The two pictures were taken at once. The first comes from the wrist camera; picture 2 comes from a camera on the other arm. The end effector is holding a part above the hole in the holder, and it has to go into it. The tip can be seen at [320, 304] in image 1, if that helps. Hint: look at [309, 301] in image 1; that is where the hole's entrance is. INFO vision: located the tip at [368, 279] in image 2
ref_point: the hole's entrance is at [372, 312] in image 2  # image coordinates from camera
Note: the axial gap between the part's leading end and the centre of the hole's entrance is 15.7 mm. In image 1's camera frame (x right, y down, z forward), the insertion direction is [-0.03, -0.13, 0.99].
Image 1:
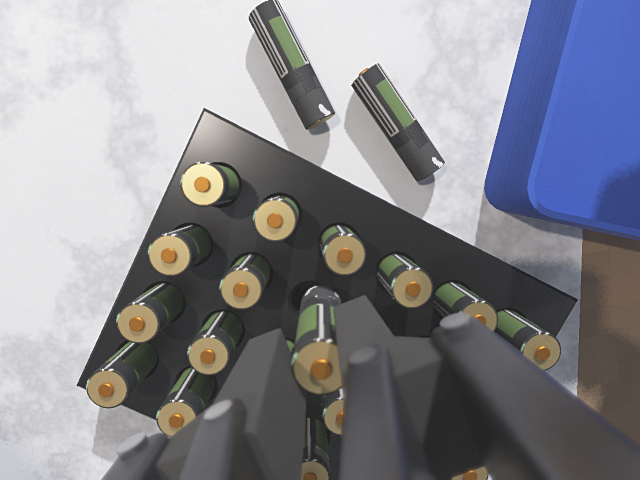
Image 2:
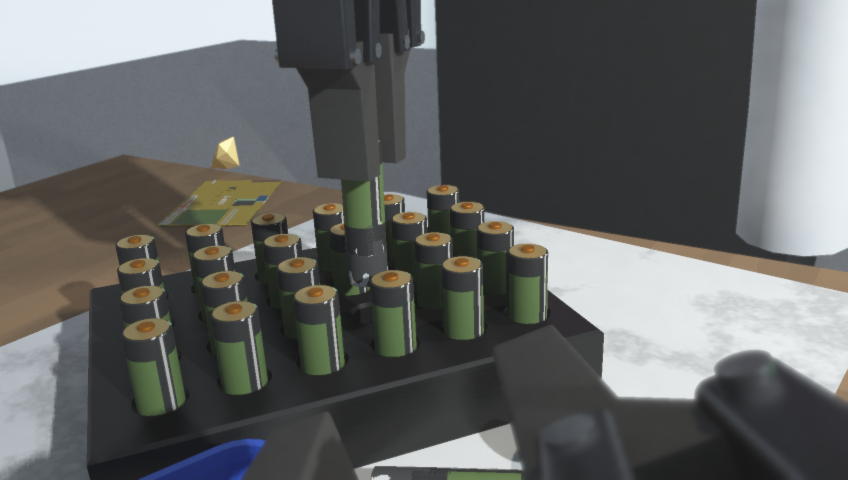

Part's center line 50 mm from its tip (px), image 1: [321, 368]
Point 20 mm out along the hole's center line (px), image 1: [310, 317]
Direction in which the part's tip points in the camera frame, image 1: [0.00, -0.14, 0.99]
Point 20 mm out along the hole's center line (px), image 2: [368, 263]
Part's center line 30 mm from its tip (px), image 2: [363, 199]
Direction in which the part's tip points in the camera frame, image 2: [0.03, 0.94, 0.34]
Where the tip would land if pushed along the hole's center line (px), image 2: [371, 318]
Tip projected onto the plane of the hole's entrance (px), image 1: [319, 293]
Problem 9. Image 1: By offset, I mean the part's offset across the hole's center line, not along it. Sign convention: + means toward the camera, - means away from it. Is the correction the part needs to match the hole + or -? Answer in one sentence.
The correction is -.
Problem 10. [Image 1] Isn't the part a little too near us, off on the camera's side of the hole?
Yes
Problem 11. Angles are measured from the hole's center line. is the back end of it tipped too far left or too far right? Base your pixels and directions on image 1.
left
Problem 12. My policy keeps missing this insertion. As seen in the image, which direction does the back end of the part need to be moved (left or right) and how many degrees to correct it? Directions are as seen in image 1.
Right, 2 degrees
